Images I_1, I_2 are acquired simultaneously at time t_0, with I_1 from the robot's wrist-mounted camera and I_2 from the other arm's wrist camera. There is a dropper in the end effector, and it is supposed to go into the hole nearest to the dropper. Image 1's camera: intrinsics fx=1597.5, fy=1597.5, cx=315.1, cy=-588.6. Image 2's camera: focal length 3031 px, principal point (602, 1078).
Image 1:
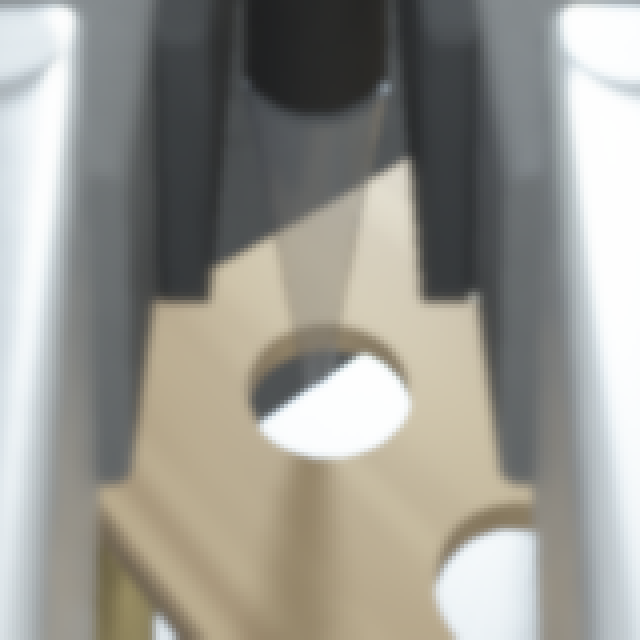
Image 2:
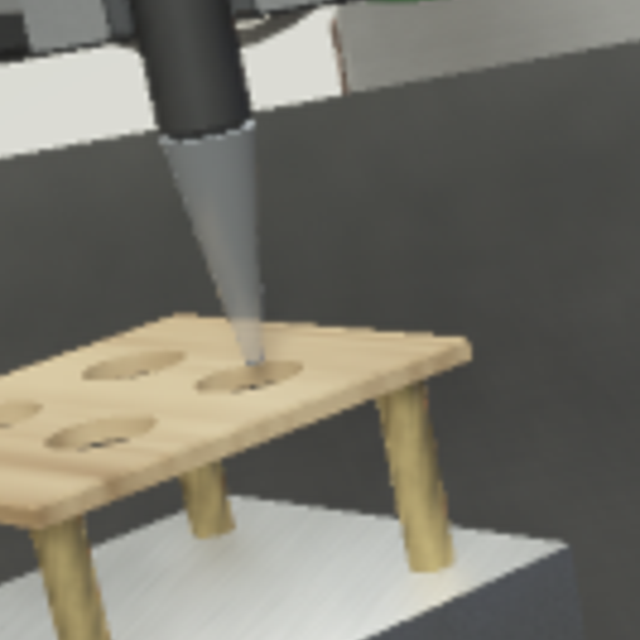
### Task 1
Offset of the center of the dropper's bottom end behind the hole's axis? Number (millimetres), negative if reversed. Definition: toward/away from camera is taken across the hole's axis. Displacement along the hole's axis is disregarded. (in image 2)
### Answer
+1
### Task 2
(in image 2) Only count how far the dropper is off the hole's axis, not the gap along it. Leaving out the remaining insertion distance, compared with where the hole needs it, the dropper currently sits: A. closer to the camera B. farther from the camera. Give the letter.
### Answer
B
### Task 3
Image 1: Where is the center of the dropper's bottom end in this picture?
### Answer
(315, 378)
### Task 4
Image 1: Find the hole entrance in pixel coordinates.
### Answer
(327, 386)
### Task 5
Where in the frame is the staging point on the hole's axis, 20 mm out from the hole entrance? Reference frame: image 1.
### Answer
(327, 129)
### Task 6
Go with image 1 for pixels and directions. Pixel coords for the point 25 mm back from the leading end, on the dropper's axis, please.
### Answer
(315, 50)
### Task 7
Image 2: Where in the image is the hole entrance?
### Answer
(249, 376)
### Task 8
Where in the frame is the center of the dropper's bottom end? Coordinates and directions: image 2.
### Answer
(254, 362)
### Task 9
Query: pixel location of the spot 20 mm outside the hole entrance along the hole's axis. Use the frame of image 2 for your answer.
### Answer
(207, 175)
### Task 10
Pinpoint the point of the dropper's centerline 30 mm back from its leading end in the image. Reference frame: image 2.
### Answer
(191, 55)
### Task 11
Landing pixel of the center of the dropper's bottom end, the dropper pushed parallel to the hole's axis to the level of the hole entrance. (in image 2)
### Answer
(257, 374)
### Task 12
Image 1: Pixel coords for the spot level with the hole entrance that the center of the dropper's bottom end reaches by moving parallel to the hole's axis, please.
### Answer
(315, 393)
